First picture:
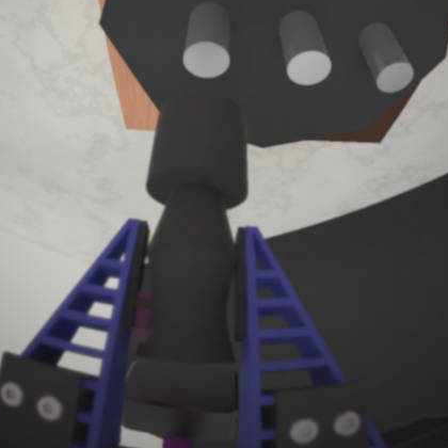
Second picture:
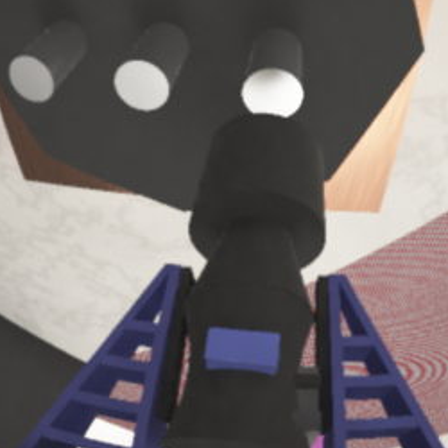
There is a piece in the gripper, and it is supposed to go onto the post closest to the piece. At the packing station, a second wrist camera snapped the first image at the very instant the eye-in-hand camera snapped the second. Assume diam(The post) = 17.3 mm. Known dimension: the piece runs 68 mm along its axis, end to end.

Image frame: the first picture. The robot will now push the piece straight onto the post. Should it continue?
Yes. It's lined up and straight, so slide it straight on.
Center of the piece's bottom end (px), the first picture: (202, 122)
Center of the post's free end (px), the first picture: (206, 60)
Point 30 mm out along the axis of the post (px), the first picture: (200, 123)
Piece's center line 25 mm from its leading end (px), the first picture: (196, 194)
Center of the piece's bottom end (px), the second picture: (264, 159)
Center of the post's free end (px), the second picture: (272, 94)
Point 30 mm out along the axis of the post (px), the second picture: (265, 161)
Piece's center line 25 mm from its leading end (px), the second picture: (256, 240)
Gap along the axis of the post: 29 mm
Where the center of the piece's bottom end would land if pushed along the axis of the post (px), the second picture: (271, 93)
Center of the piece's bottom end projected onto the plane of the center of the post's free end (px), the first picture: (207, 61)
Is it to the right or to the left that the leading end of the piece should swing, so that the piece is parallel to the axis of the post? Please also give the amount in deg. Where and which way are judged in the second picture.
0 degrees
